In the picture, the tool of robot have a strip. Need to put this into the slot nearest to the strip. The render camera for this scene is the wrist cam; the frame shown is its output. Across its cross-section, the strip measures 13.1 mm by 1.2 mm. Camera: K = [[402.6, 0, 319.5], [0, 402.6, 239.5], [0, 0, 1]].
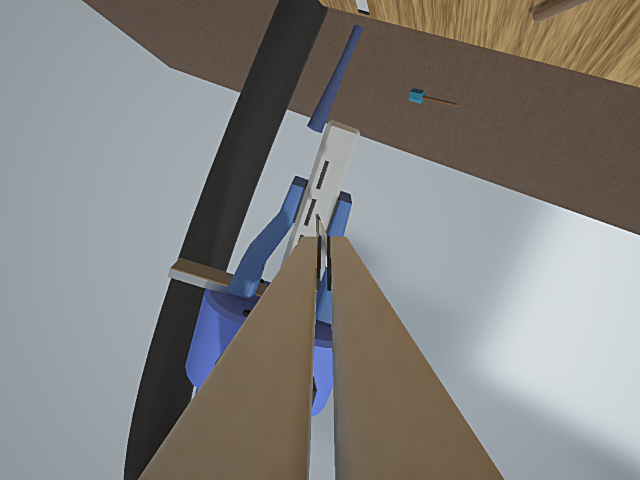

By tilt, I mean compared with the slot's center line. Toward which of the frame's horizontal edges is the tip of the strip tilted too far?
Toward the top edge

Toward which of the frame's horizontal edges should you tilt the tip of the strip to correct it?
Toward the bottom edge

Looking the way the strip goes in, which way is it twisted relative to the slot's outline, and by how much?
Counterclockwise, 20.3°

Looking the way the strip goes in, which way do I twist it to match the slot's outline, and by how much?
Clockwise, 20.3°

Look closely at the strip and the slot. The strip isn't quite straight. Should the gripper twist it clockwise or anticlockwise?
clockwise

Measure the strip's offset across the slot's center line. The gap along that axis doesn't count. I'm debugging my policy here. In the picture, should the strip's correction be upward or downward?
Upward

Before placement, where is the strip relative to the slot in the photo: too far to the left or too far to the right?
It's too far to the right.

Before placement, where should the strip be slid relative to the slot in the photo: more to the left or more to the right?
It should be slid more to the left.

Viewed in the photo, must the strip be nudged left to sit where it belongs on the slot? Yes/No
Yes

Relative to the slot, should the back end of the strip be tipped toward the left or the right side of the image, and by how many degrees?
Toward the left side, 8.1 degrees

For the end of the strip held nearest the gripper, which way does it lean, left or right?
right

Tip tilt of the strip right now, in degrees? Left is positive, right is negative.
+8.1°
